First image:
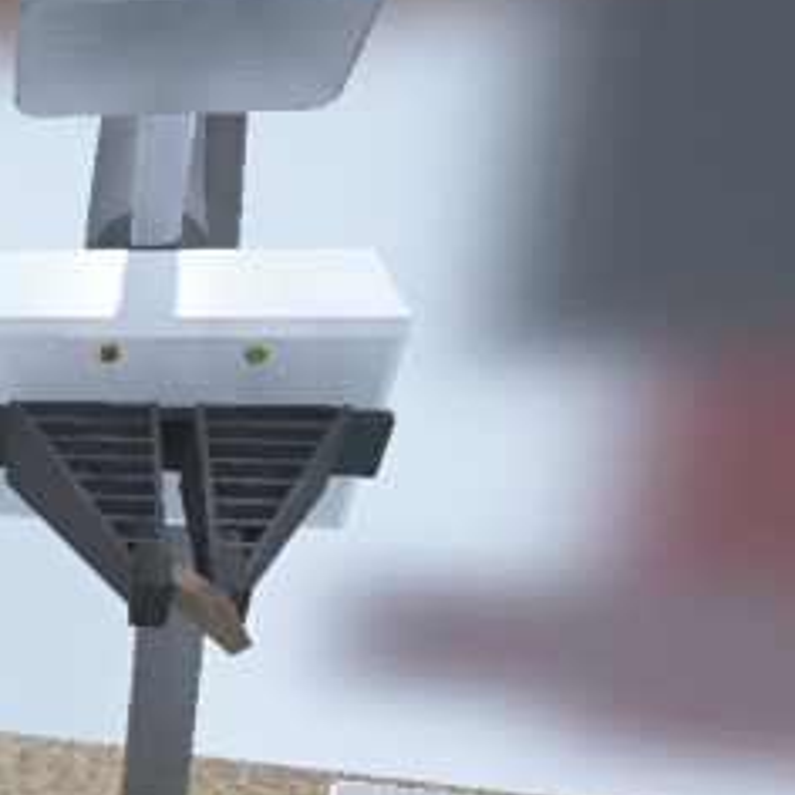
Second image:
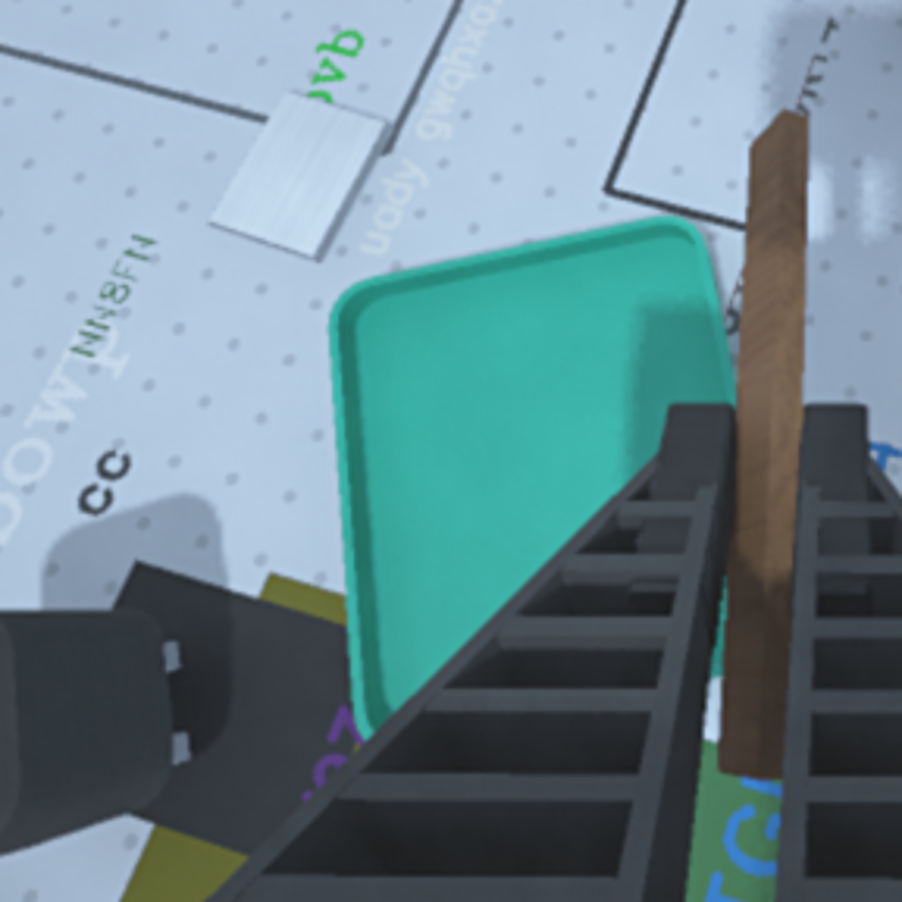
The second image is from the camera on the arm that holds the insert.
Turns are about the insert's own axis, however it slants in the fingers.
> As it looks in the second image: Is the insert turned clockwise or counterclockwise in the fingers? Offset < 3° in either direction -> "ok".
Clockwise
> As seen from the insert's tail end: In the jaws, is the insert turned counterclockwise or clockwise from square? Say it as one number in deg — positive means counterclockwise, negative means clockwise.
-31
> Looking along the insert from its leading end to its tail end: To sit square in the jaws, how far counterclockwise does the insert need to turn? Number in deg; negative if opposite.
-31
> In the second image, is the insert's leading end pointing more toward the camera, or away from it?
Away
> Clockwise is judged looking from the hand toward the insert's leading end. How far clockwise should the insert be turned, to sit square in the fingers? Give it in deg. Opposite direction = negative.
-31
